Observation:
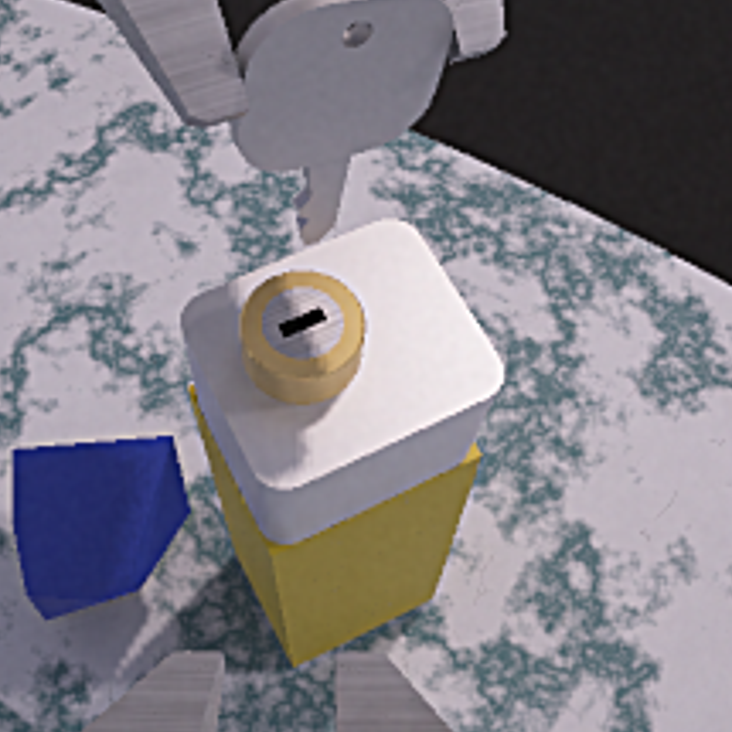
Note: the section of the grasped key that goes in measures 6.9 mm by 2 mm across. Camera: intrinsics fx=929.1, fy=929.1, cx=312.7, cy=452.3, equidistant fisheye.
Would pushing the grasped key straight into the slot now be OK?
No. Tilt the grasped key's rear end 6° left and 4° to the near side, pivoting on its tip. Shift the grasped key 0.6 mm left and 7.4 mm to the near side. Then slide it straight in.
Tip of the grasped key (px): (308, 239)
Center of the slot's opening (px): (302, 322)
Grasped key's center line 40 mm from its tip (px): (350, 34)
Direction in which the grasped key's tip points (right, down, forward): [-0.12, 0.41, 0.90]
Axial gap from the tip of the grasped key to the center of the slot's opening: 12.5 mm
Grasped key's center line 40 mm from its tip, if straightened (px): (314, 47)
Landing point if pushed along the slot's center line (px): (307, 282)
